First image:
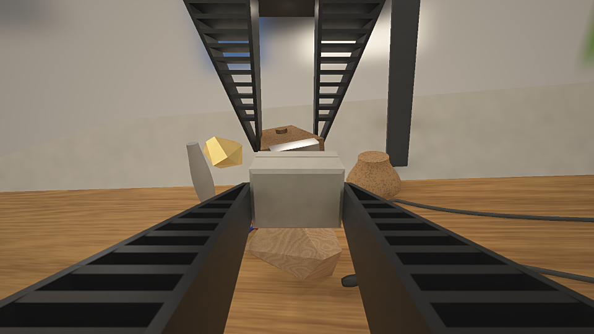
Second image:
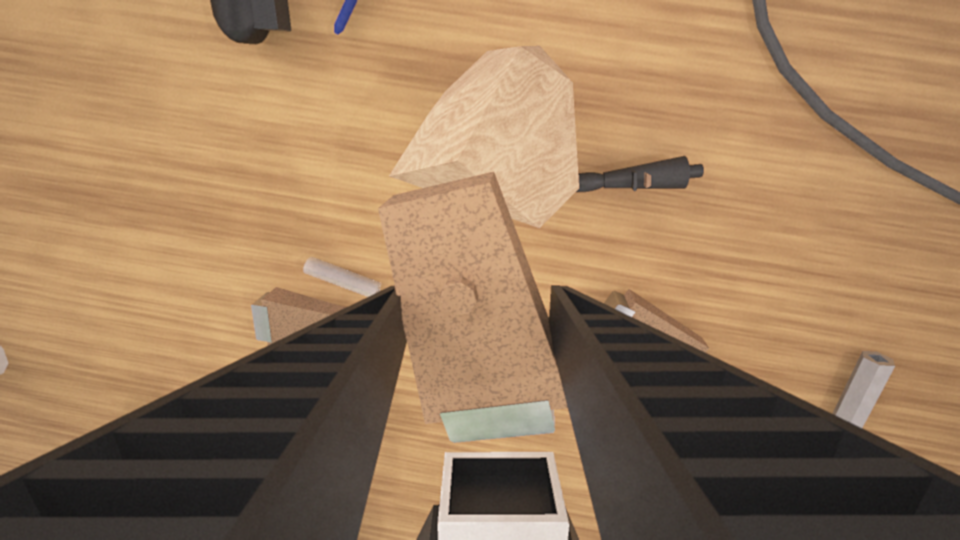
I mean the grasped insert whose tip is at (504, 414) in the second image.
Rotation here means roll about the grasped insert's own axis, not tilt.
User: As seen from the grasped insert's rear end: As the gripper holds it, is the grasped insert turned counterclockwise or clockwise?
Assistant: Clockwise
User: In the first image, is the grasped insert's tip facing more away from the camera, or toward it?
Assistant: Toward
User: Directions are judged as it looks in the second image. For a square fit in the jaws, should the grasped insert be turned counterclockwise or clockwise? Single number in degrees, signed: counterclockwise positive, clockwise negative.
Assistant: 7
